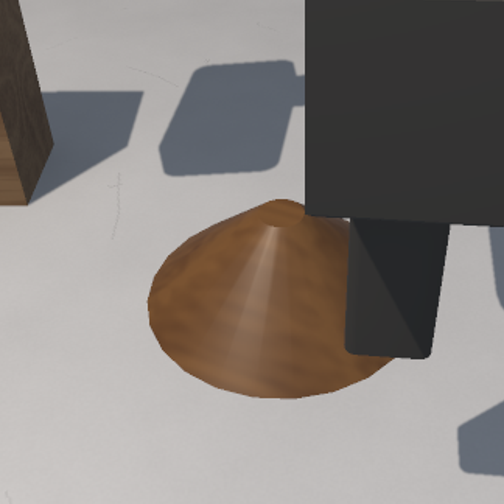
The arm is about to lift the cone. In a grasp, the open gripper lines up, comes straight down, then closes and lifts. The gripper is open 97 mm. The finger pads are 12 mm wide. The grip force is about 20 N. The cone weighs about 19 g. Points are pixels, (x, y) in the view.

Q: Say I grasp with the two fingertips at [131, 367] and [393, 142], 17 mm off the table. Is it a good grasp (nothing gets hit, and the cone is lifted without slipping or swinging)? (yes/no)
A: no
